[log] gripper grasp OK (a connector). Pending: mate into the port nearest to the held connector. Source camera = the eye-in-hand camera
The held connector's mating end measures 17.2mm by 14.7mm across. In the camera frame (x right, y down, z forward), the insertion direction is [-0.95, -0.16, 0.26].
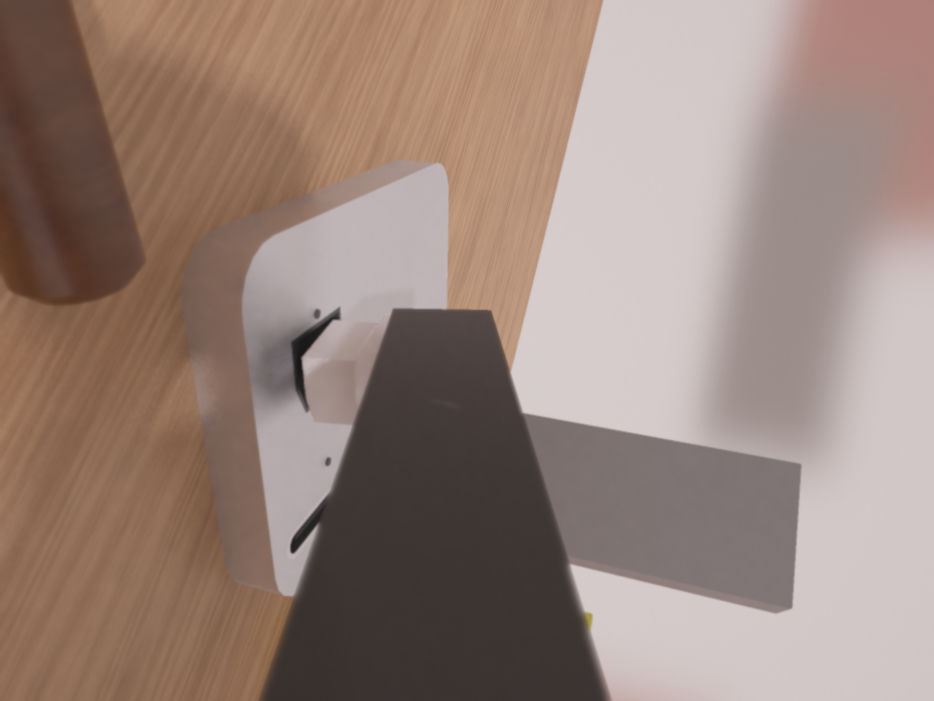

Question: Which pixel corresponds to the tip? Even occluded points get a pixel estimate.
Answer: (320, 372)
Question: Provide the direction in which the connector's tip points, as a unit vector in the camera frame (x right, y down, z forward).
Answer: [-0.99, -0.07, 0.11]
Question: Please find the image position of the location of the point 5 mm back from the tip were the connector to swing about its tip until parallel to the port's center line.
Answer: (344, 376)
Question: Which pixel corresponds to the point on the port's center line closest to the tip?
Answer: (336, 364)
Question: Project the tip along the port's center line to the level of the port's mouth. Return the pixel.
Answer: (303, 369)
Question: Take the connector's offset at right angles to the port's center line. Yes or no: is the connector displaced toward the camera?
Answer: Yes
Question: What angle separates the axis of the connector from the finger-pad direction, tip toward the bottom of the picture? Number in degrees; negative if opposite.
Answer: 0.8
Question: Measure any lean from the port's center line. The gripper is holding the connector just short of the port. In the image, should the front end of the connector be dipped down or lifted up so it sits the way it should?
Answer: up
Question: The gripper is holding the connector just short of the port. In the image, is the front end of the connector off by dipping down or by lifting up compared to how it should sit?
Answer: down
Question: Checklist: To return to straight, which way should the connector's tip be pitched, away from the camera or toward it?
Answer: The tip should be pitched 8.4° away from the camera.
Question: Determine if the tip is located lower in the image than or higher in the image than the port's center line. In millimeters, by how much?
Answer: lower, 2.1 mm
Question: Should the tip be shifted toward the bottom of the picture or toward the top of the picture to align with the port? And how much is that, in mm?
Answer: up, 2.1 mm
